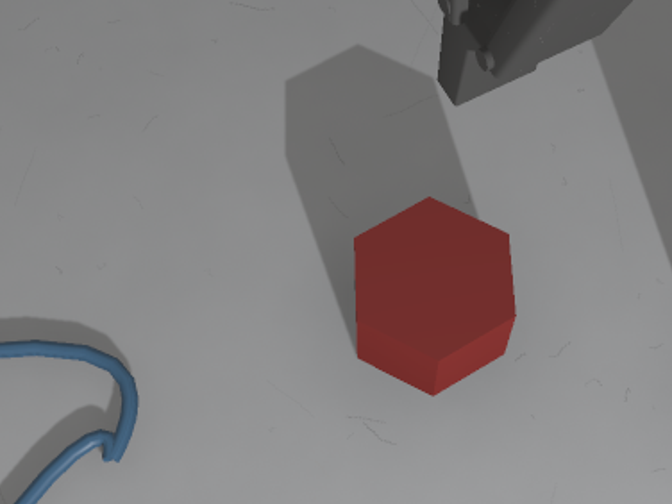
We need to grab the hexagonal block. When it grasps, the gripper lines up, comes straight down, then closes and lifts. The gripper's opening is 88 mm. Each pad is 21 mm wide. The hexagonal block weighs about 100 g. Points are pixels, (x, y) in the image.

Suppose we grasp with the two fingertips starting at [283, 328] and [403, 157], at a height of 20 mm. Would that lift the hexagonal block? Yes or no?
No
